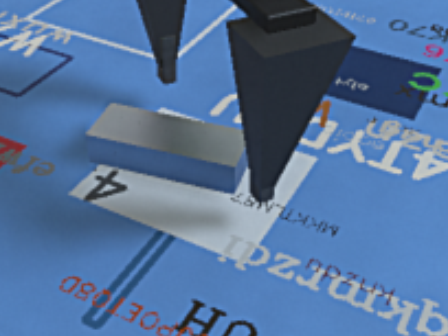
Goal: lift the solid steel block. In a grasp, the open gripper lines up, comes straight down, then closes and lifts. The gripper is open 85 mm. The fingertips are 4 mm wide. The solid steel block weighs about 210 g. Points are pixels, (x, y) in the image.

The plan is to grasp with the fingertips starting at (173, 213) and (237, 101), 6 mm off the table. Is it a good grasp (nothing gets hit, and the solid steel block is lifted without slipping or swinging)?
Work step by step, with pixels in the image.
Way in: clear.
The fingers overlap it by 9 mm from their tips.
Width at the pads: 26 mm
Once gripped, the pads press on it head-on.
Weight: about 210 g
Center of mass: (170, 146), 17 mm horizontally from the middle of where it's gripped
The pads can hold that.
Answer: Yes
